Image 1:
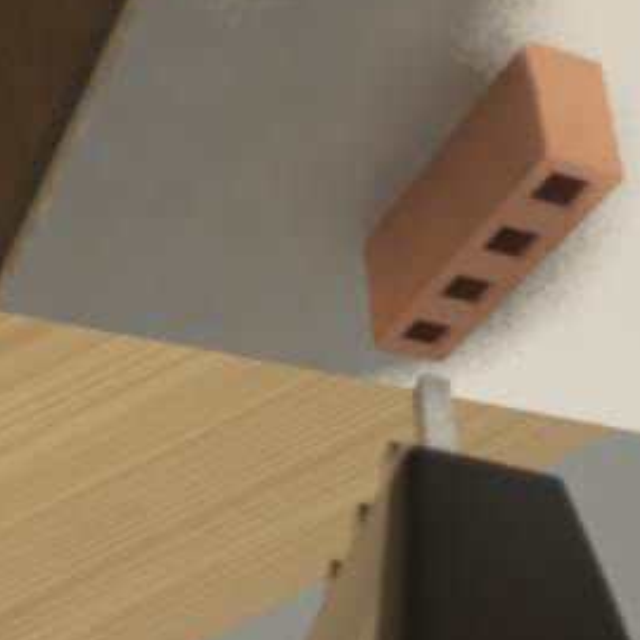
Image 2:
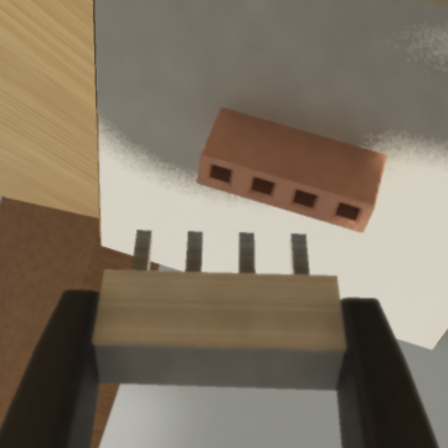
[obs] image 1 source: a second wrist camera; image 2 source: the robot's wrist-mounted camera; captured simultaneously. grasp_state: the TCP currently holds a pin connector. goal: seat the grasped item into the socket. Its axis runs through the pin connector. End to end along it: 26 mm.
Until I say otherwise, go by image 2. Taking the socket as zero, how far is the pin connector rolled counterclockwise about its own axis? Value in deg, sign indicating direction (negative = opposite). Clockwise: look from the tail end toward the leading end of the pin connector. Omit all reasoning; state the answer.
7
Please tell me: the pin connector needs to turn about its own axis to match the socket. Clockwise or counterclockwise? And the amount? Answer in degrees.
clockwise, 7 degrees
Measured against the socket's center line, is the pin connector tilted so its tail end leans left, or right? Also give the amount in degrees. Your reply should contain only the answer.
right, 13 degrees
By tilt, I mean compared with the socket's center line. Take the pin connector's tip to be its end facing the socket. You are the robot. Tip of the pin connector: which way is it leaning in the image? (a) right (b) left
b
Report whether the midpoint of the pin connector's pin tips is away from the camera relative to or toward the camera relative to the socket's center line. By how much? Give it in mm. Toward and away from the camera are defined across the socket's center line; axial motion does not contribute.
toward, 9.0 mm
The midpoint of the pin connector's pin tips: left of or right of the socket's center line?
left
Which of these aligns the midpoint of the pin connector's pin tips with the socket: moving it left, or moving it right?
right
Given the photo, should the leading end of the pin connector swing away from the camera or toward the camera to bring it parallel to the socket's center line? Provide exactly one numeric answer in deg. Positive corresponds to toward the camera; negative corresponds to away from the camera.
12
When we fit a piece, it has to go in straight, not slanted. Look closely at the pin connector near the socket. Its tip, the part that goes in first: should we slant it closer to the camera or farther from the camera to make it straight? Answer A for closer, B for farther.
A
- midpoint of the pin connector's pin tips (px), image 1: (382, 483)
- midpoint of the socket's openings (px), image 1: (488, 270)
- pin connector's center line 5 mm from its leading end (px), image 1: (384, 526)
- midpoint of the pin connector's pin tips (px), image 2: (220, 237)
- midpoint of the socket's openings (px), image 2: (282, 194)
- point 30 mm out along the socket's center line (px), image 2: (237, 330)
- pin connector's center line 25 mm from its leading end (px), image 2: (217, 365)
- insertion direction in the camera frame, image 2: [0.31, -0.78, 0.55]
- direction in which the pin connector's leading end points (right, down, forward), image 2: [0.04, -0.72, 0.70]
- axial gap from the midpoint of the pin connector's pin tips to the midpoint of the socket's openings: 20.3 mm
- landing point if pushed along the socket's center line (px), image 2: (254, 147)
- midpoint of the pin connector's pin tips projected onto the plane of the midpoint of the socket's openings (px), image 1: (364, 289)
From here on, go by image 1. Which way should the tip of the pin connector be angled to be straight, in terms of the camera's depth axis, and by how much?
Toward the camera, 18°
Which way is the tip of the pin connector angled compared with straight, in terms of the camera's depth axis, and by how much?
Away from the camera, 18°
